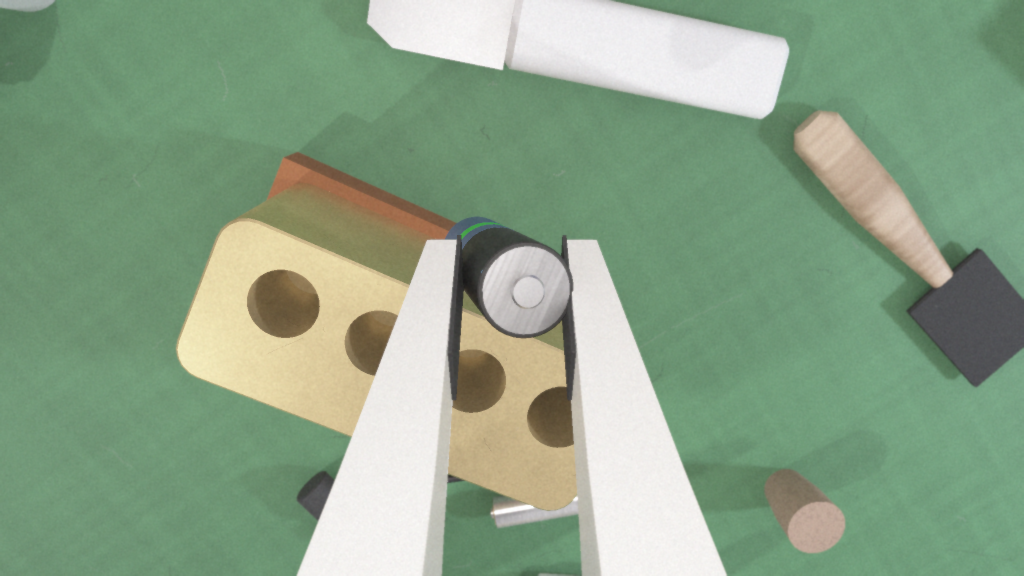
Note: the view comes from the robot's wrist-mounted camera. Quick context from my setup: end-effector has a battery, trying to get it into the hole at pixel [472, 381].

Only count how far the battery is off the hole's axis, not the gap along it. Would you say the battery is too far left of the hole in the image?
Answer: No
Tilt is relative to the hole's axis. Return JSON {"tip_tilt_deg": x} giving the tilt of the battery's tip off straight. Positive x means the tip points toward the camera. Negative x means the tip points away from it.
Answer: {"tip_tilt_deg": -5}
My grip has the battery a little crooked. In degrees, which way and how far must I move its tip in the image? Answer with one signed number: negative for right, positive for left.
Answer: -8°
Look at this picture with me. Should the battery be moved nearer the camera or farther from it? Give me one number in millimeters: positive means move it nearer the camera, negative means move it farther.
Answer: -30.0 mm
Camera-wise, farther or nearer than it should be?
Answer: Nearer
